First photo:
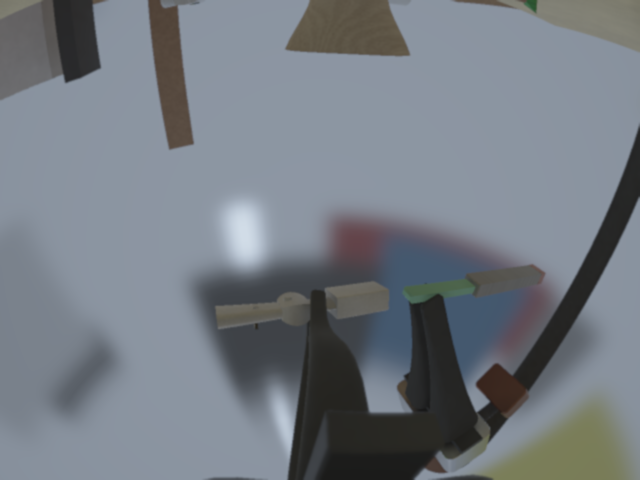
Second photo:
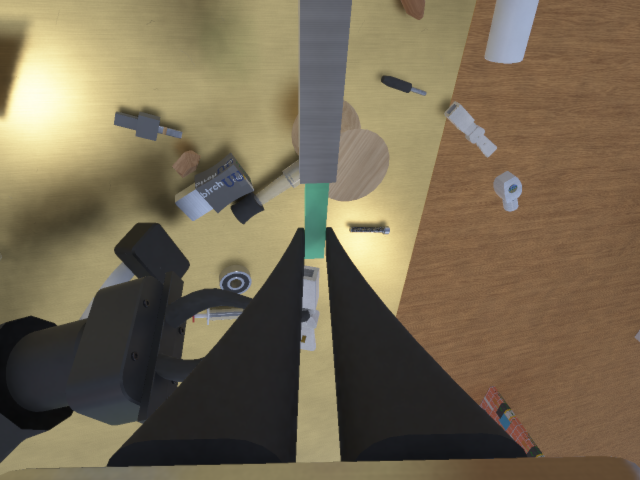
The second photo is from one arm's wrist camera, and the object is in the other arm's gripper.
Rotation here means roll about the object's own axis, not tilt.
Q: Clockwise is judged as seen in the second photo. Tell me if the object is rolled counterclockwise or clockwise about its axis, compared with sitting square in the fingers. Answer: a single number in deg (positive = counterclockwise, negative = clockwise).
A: -17
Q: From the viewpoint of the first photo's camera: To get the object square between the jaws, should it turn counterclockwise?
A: No
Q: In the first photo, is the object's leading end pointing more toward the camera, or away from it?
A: Away
